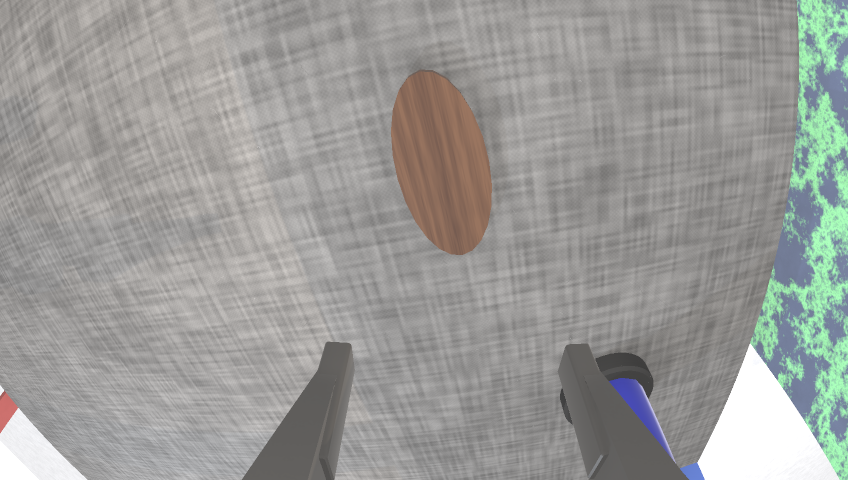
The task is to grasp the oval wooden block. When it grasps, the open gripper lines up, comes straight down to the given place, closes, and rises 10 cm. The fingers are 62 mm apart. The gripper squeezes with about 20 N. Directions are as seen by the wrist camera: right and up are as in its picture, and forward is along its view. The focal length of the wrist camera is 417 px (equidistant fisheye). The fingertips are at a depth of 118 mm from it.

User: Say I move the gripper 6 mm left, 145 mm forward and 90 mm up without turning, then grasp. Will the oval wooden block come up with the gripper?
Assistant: No.

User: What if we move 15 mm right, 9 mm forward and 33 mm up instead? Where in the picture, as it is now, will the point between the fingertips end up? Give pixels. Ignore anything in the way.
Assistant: (505, 245)

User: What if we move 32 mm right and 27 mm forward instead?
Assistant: (541, 336)

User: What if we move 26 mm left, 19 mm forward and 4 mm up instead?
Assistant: (376, 332)

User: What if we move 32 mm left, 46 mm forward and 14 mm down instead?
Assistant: (370, 360)

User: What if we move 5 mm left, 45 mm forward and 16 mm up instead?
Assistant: (438, 288)

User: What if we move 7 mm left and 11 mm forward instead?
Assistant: (432, 351)

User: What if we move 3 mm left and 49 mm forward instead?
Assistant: (443, 326)

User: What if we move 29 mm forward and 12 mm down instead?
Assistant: (452, 370)
